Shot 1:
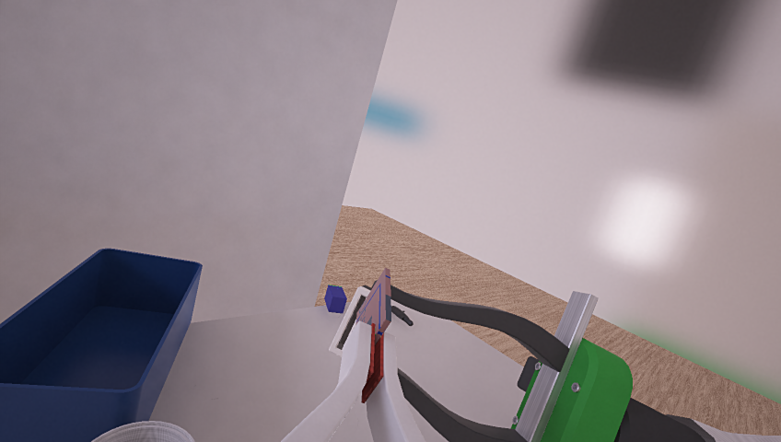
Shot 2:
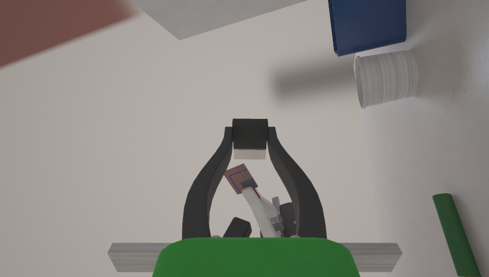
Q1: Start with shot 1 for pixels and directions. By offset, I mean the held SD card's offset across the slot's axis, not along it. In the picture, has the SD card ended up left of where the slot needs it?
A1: No
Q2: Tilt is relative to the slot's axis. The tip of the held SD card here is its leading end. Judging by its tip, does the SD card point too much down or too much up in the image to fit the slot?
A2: up
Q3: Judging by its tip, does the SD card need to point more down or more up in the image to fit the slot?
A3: down
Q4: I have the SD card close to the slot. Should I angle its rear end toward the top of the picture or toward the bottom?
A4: Top
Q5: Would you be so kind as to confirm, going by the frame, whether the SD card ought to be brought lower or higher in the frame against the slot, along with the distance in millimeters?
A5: Lower, 13.5 mm
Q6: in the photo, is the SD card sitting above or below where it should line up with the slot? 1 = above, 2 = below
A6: 1
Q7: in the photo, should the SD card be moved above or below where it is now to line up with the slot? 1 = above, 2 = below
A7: 2
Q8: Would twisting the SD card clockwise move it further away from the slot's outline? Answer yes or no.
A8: Yes
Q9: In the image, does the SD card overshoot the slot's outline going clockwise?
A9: Yes.
